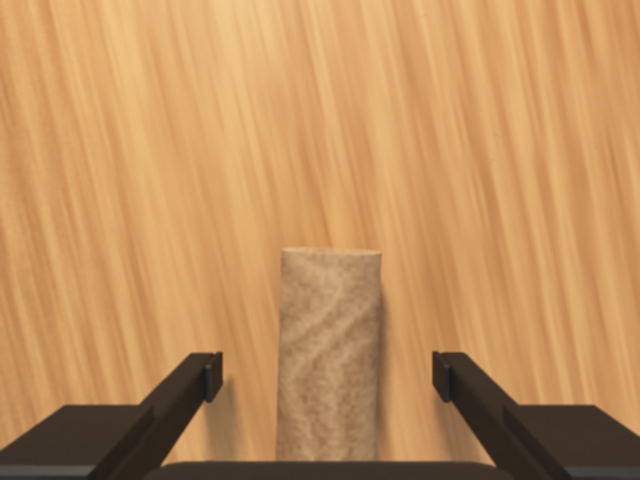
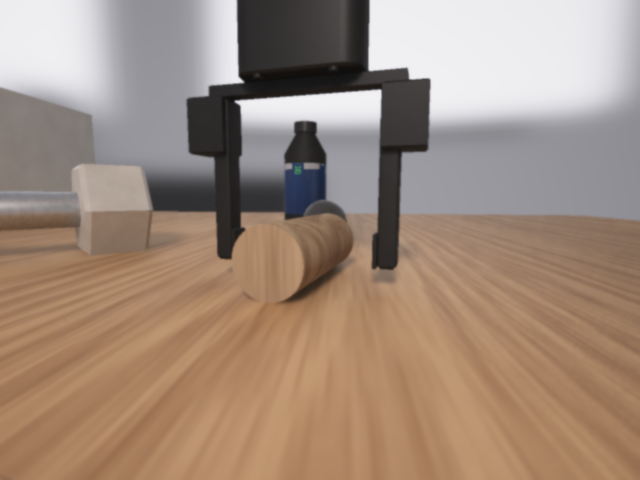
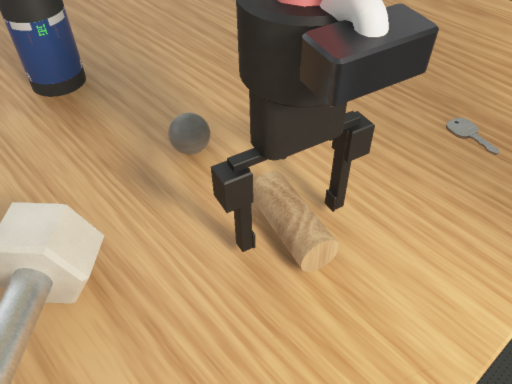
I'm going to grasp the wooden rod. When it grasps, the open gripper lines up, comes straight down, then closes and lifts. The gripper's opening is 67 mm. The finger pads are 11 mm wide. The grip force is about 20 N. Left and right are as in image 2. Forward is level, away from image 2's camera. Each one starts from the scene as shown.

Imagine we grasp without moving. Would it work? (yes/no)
yes

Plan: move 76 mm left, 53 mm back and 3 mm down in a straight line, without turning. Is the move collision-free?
No.

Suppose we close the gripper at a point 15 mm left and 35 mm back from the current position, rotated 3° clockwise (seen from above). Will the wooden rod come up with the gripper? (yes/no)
yes

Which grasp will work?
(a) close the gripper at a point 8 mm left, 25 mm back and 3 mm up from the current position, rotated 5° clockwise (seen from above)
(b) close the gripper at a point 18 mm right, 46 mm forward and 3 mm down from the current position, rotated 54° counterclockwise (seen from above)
(a)

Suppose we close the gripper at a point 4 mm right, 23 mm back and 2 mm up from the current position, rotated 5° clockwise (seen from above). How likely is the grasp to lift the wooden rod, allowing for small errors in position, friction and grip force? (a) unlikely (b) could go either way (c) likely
c

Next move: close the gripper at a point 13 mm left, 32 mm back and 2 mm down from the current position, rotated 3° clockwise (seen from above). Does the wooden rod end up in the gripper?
Yes.
